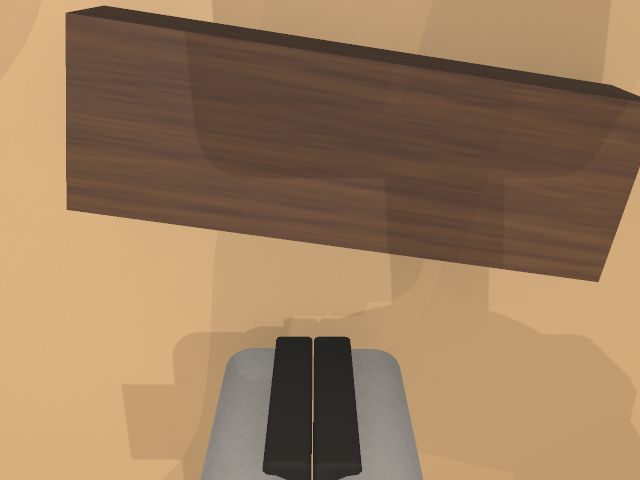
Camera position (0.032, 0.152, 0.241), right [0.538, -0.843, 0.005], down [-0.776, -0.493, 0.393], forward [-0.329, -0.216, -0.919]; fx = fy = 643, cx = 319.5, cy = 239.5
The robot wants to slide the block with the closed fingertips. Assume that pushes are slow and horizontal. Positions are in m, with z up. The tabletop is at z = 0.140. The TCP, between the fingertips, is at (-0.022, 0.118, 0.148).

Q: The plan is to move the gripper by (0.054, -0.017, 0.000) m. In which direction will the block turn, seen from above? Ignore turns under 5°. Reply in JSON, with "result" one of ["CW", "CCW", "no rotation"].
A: {"result": "CCW"}

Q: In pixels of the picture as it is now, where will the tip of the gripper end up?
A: (596, 163)

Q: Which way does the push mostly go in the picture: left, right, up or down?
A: right

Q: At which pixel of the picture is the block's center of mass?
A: (352, 144)

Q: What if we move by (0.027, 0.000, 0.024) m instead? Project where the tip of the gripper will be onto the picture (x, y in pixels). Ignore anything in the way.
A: (428, 324)
